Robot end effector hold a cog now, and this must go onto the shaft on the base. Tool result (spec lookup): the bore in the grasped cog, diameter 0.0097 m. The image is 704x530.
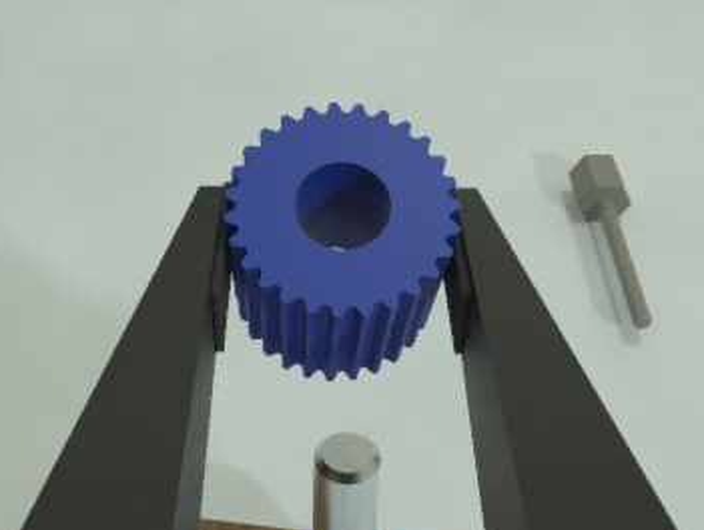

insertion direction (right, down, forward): [-0.01, 0.79, 0.61]
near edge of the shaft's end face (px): (346, 472)
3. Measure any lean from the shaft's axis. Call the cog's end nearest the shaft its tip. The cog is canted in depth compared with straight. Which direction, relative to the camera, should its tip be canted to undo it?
Toward the camera
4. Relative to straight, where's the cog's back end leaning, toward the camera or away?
It's leaning toward the camera.
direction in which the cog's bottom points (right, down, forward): [-0.02, 0.41, 0.91]
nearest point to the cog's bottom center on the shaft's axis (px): (355, 281)
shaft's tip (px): (347, 452)
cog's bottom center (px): (333, 285)
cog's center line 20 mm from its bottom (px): (341, 216)
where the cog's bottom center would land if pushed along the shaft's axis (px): (328, 456)
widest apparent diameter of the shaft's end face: 51 px
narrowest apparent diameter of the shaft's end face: 40 px
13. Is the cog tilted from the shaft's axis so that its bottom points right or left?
left
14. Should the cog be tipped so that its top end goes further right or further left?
left
